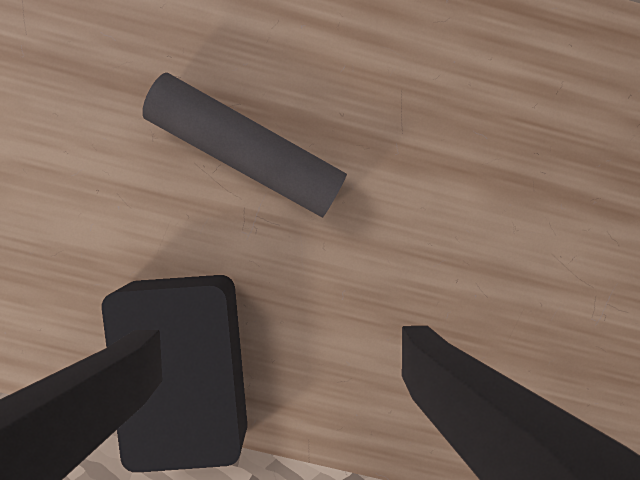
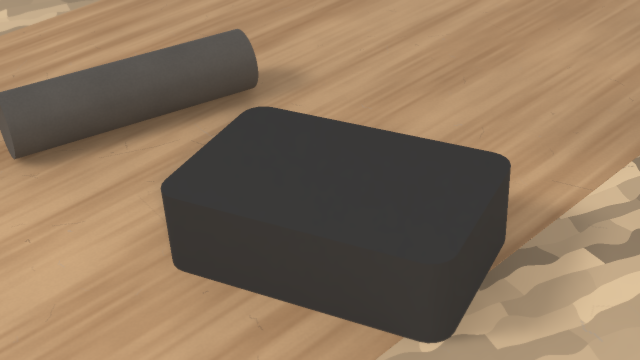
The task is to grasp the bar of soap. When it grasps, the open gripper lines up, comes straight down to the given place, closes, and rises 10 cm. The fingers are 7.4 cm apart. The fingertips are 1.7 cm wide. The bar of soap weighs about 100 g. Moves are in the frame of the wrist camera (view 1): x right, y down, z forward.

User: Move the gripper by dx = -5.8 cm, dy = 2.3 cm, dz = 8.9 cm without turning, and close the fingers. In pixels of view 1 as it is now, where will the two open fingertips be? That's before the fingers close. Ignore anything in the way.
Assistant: [102, 358] and [253, 355]

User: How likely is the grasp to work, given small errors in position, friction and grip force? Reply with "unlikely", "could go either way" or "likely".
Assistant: likely
